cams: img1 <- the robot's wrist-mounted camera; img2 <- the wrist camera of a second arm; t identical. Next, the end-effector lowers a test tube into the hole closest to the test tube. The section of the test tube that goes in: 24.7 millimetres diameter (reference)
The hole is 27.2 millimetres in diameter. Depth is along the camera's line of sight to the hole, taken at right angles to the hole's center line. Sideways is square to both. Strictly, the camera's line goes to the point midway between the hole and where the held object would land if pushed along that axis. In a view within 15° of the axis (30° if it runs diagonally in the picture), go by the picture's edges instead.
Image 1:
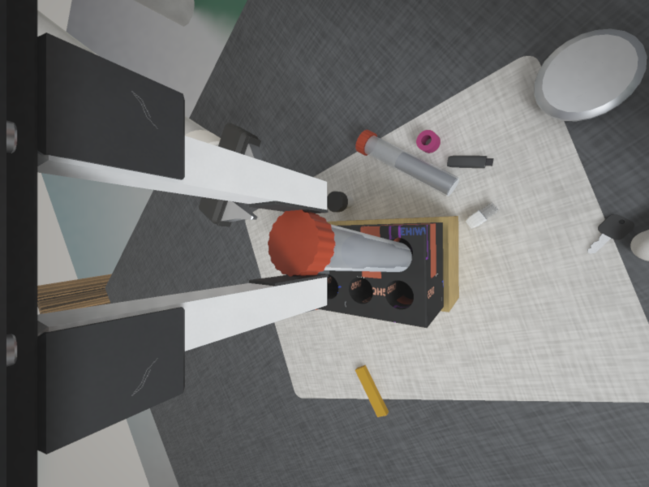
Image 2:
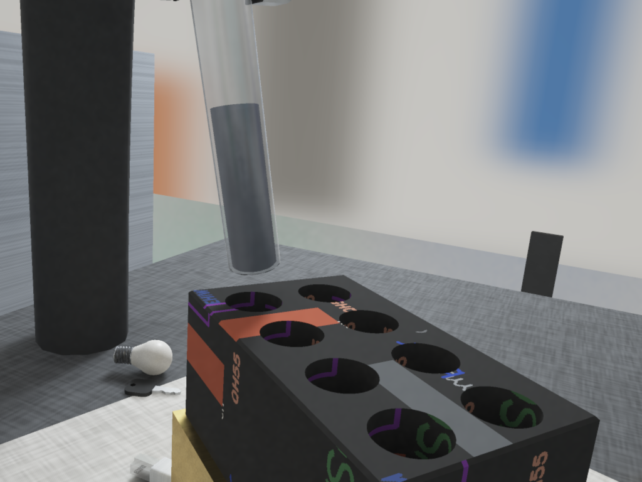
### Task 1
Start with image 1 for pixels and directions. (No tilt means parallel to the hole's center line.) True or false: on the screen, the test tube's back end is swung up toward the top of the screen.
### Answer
True

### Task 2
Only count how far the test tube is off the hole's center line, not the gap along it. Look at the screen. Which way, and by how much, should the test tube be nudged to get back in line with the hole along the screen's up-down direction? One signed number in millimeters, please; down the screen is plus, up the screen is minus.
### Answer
-4 mm

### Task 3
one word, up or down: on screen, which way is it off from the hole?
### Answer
down

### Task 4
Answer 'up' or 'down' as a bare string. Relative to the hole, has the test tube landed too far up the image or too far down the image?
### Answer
down

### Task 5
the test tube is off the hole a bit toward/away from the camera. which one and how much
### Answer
toward, 4 mm

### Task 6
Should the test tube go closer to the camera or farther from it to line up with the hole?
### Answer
Farther

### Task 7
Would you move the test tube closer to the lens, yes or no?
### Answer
No
